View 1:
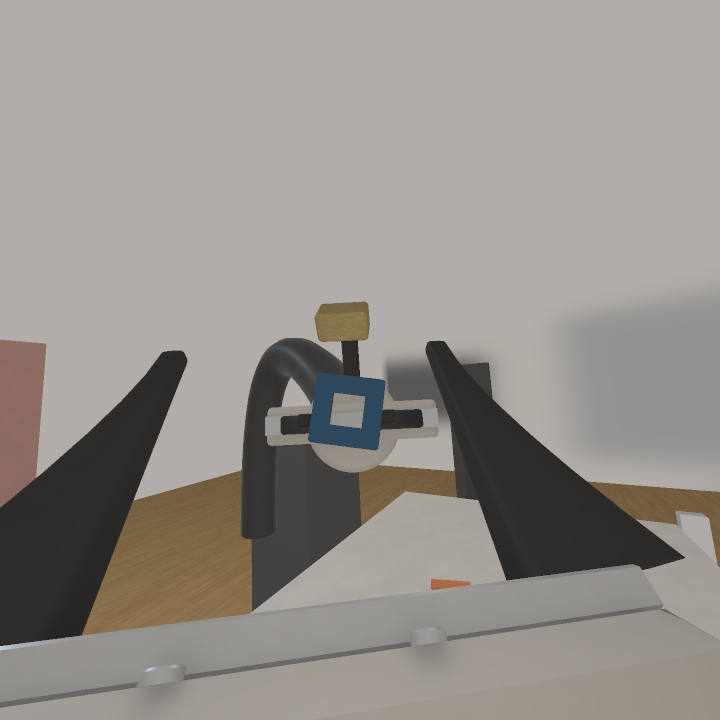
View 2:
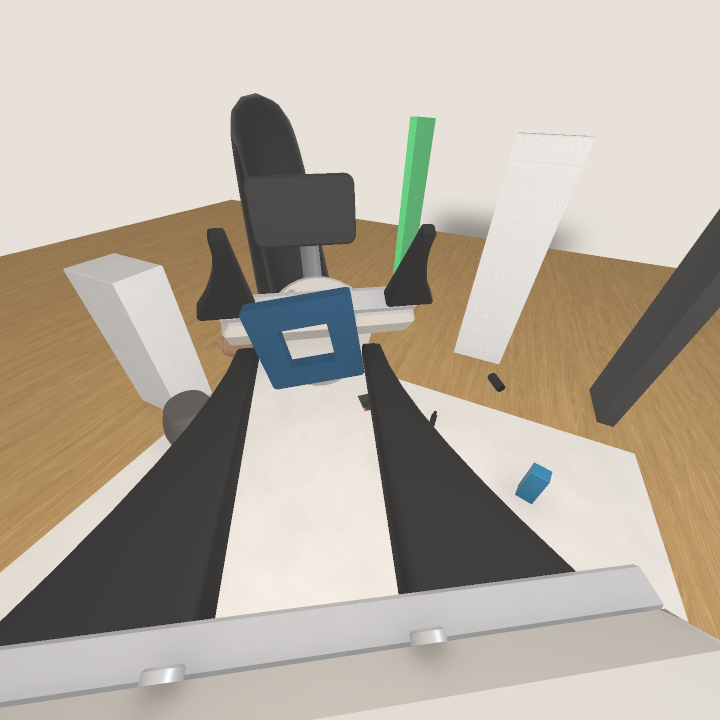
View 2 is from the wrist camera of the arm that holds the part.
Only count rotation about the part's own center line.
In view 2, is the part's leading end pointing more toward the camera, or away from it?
Away
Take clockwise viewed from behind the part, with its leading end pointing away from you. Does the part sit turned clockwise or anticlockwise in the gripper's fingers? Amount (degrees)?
Anticlockwise, 10°
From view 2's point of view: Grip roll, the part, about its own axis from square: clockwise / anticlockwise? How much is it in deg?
Anticlockwise, 10°
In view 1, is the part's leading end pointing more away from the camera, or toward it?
Toward
